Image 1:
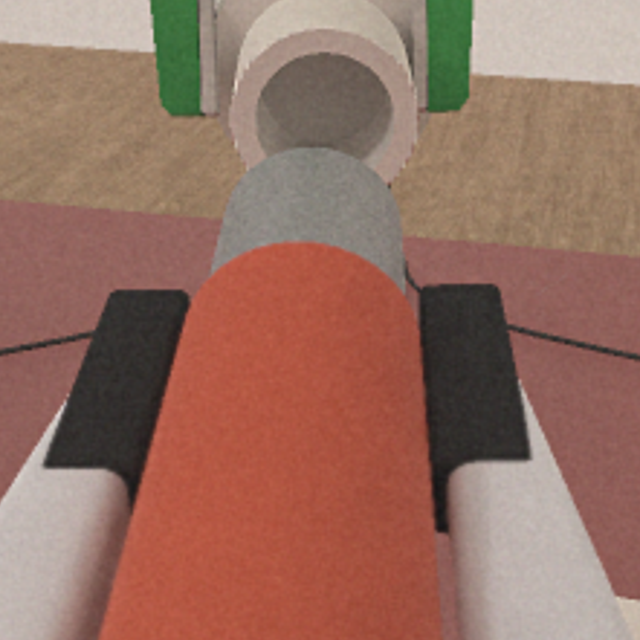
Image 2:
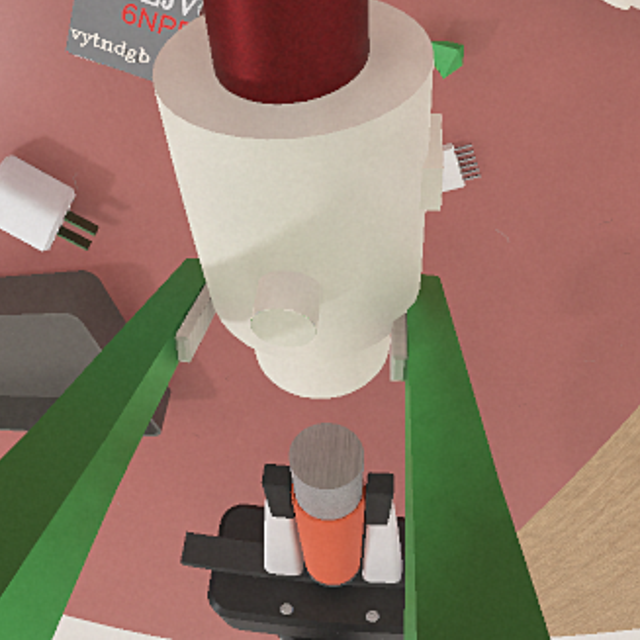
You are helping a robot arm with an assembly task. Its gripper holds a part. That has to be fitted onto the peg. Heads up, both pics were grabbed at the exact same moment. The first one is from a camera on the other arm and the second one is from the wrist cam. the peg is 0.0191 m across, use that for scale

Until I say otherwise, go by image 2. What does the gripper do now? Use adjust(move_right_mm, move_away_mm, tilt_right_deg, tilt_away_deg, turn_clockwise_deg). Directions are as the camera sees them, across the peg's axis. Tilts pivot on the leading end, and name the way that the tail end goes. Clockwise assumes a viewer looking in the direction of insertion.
adjust(-0.3, -4.3, 2, 0, 0)
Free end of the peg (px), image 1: [312, 231]
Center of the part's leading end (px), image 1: [325, 121]
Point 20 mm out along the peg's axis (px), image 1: [319, 162]
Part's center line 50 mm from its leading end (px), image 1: [321, 26]
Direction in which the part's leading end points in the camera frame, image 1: [0.04, 0.52, -0.85]
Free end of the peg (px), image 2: [326, 455]
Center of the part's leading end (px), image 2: [322, 340]
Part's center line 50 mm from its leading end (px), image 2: [300, 145]
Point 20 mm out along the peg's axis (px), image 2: [324, 420]
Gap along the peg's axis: 46.8 mm
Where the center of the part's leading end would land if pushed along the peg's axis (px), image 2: [326, 440]
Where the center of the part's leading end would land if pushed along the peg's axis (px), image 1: [312, 268]
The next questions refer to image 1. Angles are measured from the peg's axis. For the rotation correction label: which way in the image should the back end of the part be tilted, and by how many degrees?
Right, 2°
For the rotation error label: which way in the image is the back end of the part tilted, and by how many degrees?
Left, 2°
